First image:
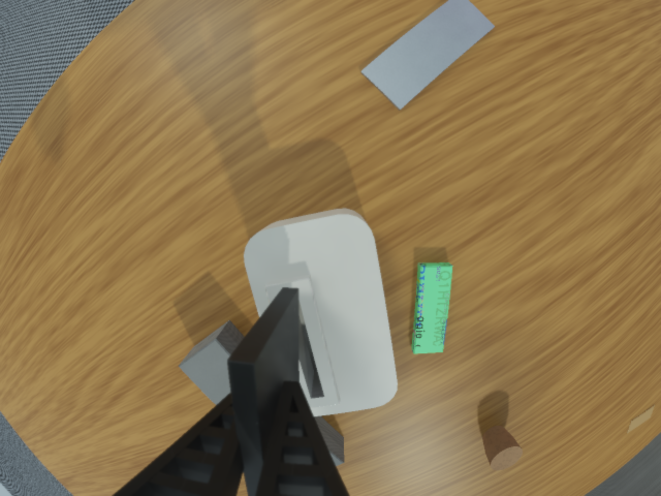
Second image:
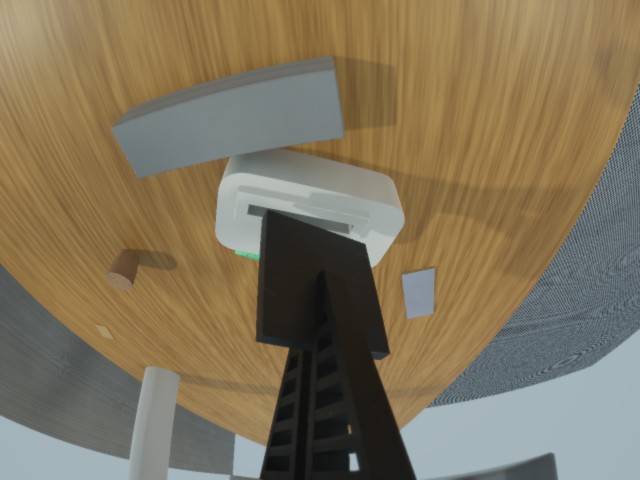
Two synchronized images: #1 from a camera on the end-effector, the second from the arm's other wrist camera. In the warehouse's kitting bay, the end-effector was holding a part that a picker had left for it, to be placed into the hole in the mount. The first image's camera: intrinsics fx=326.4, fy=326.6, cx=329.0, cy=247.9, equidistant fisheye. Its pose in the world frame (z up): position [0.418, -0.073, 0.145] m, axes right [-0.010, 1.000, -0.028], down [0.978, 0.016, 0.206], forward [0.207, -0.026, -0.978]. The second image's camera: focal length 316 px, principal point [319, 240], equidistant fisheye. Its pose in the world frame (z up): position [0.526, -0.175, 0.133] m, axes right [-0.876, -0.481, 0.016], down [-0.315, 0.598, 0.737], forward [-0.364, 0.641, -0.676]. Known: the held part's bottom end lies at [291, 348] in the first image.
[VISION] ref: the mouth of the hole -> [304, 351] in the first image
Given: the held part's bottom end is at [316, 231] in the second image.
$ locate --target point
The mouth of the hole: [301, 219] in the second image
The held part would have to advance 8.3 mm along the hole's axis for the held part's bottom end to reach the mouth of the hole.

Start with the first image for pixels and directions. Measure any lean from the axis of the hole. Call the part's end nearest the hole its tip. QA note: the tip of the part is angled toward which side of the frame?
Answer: Right

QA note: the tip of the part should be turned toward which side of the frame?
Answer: Left

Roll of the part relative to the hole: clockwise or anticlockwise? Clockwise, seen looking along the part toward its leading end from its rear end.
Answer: Clockwise

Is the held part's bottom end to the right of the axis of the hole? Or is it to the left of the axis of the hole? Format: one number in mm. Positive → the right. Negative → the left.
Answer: -5.1

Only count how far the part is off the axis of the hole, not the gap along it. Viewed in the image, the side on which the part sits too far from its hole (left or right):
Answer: Left

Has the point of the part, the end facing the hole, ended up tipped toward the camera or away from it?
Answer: Away from it

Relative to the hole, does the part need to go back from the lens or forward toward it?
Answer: Back from the lens, 4.6 mm.

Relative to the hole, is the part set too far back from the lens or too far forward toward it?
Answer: Too far forward toward the lens, 4.6 mm.
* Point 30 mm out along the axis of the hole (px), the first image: [295, 396]
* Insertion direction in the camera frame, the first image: [0.03, -0.21, 0.98]
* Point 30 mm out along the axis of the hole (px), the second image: [299, 273]
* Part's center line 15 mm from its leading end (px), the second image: [319, 258]
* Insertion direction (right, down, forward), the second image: [-0.02, -0.74, 0.68]
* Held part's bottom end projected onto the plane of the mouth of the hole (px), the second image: [316, 218]
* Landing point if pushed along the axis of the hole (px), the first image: [294, 338]

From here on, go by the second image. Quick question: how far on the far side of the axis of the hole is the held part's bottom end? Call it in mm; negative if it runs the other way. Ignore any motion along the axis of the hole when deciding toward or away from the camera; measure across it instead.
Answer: -1.0

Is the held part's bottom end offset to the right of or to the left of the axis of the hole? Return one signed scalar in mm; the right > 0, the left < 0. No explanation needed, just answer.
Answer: 6.8

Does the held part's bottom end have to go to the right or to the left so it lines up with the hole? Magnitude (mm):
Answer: 6.8 mm left
